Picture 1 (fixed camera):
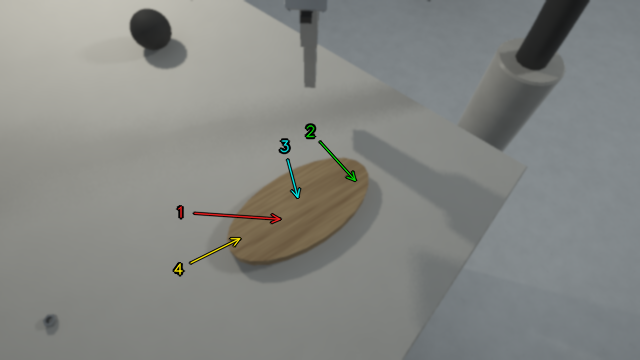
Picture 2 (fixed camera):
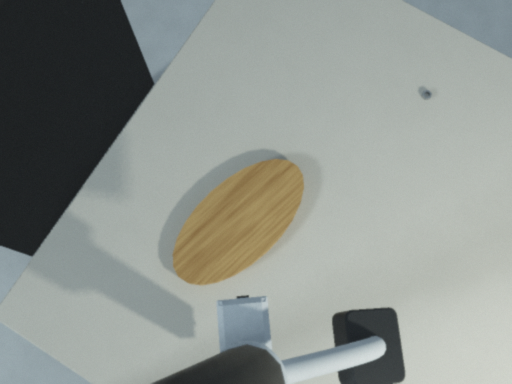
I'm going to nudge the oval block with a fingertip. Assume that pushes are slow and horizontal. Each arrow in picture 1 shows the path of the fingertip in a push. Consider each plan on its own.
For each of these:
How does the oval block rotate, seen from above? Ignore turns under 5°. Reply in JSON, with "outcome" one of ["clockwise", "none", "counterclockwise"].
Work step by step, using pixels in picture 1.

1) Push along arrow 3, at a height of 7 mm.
Center of mass: [301, 208]
Path: [287, 159] to [297, 197]
Looking along the push, its line passes 1 mm right of the center of mass.
That leaves almost no lever to turn it.
Answer: {"outcome": "none"}

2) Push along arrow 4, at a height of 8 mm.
Center of mass: [301, 208]
Path: [190, 262] to [239, 238]
The line of the push goes through the center of mass.
That leaves almost no lever to turn it.
Answer: {"outcome": "none"}
